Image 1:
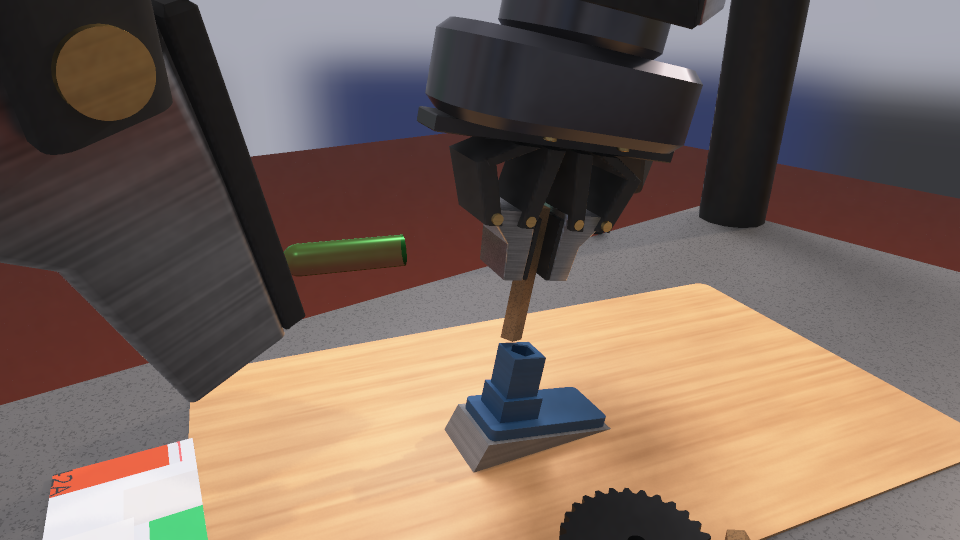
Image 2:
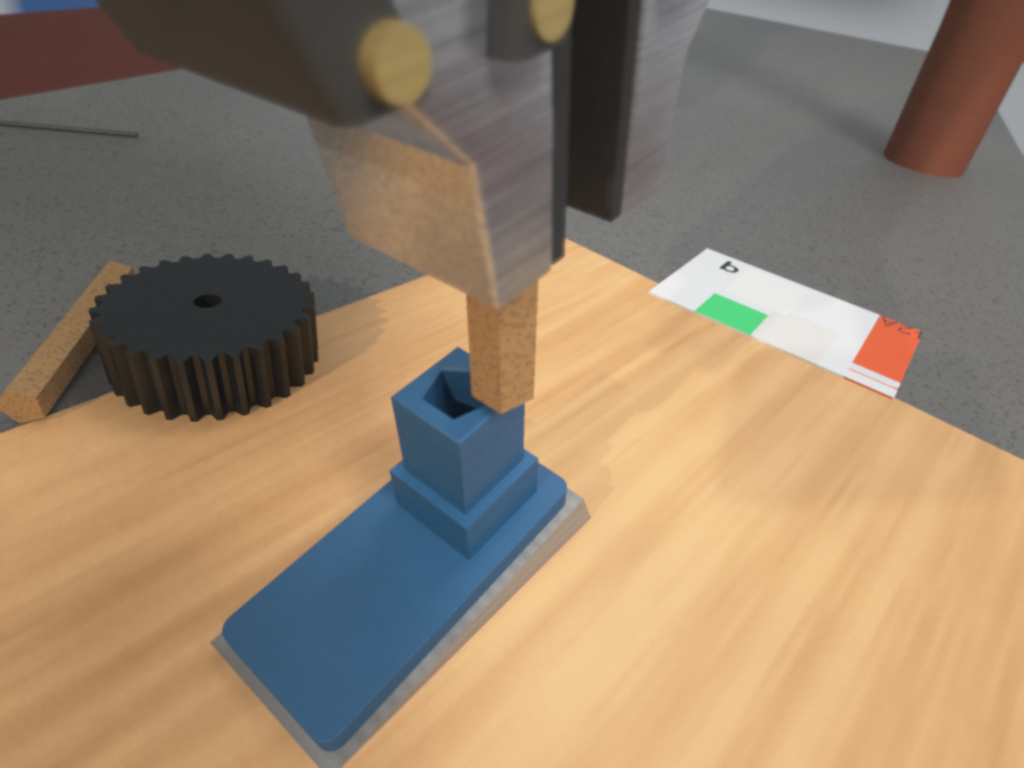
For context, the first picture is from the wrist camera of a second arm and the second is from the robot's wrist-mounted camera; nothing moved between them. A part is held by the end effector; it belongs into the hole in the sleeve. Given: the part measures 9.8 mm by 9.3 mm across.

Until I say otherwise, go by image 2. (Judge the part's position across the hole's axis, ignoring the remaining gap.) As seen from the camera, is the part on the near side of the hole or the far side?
near
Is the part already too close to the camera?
Yes
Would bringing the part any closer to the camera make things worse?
Yes
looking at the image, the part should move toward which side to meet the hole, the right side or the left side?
the left side
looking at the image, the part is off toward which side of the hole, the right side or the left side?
the right side
